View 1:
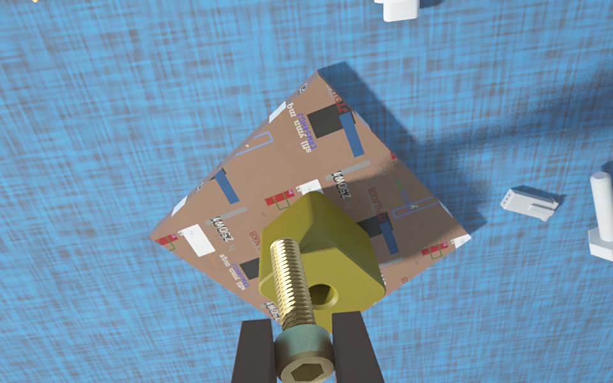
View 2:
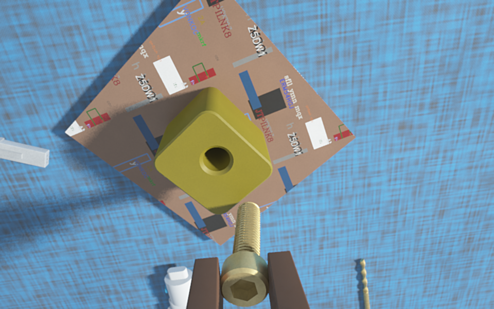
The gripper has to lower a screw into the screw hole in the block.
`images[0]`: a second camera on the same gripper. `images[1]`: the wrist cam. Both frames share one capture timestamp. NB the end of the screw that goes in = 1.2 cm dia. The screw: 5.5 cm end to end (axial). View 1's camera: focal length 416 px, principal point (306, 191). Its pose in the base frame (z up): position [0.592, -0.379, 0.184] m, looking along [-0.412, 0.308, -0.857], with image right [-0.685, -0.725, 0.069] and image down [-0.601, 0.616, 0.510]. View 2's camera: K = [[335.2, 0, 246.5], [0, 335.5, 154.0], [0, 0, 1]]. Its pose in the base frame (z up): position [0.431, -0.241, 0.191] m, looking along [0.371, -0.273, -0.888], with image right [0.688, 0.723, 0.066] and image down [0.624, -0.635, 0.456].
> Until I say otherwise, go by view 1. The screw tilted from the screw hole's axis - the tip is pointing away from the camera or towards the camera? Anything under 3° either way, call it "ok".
Towards
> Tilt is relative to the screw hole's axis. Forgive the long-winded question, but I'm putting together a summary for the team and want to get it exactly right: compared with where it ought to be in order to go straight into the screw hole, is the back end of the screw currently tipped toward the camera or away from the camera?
Away
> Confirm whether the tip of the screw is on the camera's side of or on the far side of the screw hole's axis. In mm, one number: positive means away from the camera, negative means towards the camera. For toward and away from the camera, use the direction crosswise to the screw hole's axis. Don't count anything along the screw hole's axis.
-30.6
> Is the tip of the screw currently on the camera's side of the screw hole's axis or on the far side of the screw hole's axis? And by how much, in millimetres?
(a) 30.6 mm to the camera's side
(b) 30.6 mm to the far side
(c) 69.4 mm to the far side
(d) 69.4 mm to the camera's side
a
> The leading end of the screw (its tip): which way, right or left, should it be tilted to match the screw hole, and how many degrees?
Right, 5.5°
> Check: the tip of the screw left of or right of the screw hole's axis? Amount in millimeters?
13.4 mm left
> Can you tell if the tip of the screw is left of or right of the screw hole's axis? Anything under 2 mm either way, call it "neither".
Left
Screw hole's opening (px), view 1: (320, 297)
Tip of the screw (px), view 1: (284, 247)
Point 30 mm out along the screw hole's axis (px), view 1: (327, 353)
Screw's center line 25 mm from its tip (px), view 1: (293, 295)
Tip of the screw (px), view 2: (248, 211)
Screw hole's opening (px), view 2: (216, 160)
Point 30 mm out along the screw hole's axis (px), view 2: (215, 196)
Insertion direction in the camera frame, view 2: [-0.07, -0.46, 0.89]
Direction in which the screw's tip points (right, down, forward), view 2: [0.04, -0.37, 0.93]
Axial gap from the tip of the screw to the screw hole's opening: 0.9 mm
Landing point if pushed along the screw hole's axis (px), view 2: (248, 210)
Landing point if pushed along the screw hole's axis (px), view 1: (284, 246)
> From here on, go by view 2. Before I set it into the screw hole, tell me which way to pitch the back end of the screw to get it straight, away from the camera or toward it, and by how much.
Away from the camera by 5.4°
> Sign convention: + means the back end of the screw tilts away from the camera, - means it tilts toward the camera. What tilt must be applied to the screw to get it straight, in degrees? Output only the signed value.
+5.4
